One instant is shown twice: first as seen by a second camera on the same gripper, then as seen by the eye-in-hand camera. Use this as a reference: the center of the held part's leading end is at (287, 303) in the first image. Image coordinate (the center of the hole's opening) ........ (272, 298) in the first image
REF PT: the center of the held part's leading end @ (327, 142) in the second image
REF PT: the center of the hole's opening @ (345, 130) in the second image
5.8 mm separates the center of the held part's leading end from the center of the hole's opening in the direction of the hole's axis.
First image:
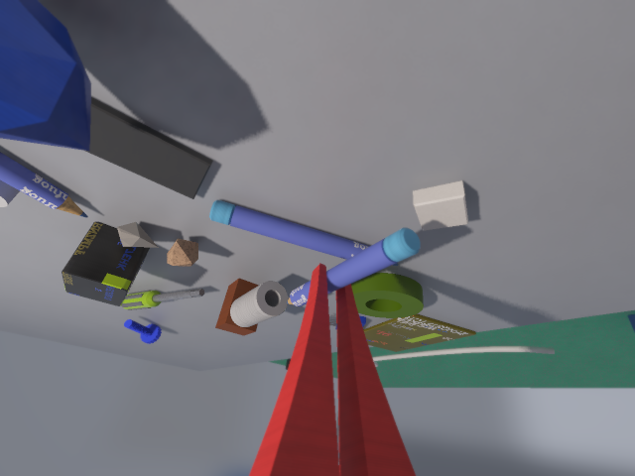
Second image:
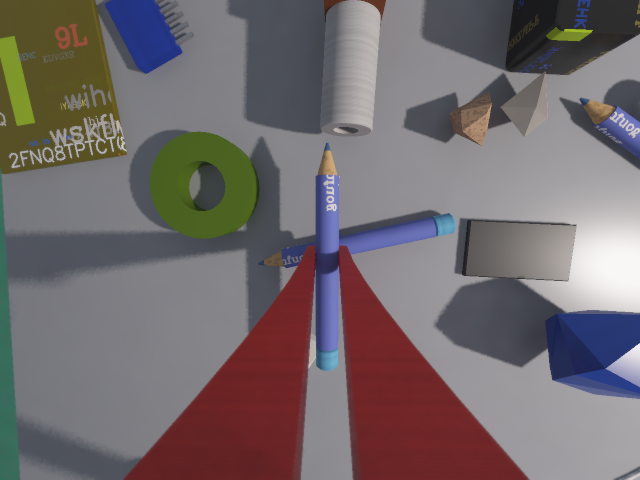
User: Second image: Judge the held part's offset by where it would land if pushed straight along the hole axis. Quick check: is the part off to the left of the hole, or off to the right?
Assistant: It's off to the left.
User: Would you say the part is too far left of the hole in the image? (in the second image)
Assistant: Yes
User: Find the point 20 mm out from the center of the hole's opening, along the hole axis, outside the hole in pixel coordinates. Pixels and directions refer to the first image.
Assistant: (289, 289)
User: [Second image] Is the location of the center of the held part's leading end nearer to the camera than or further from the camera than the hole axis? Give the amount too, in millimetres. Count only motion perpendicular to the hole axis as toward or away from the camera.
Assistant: nearer, 2 mm
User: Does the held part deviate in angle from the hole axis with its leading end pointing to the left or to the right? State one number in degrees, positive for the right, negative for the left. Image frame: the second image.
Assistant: -3
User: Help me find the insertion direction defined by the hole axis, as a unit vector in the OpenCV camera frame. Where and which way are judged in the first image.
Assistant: [-0.57, 0.36, 0.73]
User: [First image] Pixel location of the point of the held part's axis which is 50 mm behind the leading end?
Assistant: (334, 278)
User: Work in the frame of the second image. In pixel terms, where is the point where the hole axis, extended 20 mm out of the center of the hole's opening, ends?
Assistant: (342, 179)
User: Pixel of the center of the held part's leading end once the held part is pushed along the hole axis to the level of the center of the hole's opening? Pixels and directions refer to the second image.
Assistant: (328, 128)
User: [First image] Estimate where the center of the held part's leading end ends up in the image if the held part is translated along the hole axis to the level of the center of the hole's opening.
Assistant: (282, 305)
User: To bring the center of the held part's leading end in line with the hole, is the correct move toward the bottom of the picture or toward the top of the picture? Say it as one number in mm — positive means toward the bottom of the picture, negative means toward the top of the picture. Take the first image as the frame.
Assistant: -6
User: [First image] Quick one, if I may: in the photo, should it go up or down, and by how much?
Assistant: Up, 6 mm
